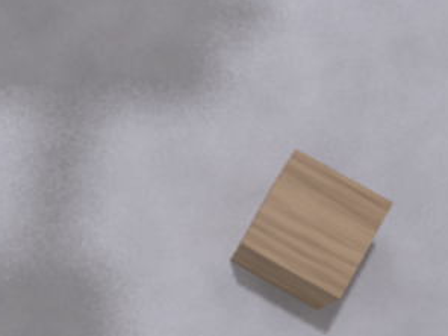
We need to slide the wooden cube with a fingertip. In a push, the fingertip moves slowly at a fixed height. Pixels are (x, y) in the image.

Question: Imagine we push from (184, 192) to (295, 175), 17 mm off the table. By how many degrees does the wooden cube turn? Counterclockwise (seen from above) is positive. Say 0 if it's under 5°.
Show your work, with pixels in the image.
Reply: In the image, it goes mostly right.
The center of mass is at (307, 233).
The push's line passes above the center of mass.
Pushing right, above the center of mass, turns it clockwise.
Answer: -24
